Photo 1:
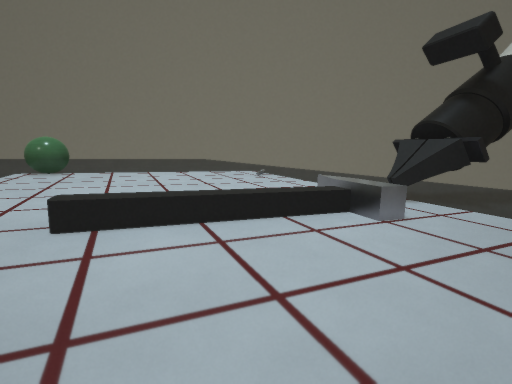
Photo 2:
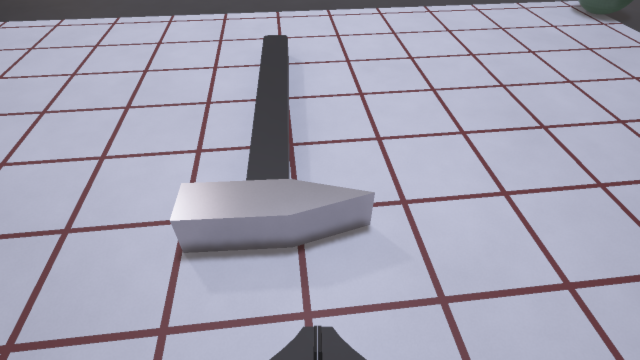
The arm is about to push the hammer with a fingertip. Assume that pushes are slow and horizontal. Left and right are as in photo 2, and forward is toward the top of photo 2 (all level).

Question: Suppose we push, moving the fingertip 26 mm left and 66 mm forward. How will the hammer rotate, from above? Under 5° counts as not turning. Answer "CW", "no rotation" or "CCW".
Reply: no rotation
